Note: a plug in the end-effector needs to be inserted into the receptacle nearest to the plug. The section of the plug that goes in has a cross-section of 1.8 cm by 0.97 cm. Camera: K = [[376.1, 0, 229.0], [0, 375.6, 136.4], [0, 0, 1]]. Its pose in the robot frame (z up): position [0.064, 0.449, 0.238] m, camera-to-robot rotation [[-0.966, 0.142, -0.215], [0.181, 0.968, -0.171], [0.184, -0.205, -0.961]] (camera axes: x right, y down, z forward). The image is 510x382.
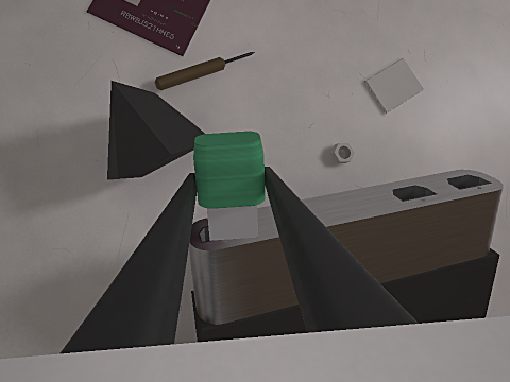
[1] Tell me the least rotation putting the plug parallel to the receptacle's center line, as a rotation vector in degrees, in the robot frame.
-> [0, 0, 0]

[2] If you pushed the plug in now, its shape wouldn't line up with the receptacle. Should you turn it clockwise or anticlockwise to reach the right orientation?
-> Turn it anticlockwise.

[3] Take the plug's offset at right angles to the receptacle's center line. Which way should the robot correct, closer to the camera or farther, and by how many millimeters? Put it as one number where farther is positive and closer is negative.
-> +22.3 mm

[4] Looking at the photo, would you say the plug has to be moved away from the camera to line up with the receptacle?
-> Yes

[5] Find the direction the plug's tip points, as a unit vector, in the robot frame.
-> [0.00, 0.86, -0.51]
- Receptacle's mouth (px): (220, 231)
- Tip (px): (233, 231)
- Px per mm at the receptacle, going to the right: 2.2
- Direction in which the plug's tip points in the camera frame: [0.06, 0.94, 0.35]
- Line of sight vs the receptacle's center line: 56°

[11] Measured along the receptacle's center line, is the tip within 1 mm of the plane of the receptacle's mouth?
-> No
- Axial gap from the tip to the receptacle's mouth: 14.4 mm
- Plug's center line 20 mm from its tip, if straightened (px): (230, 185)
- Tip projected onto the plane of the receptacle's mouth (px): (235, 262)
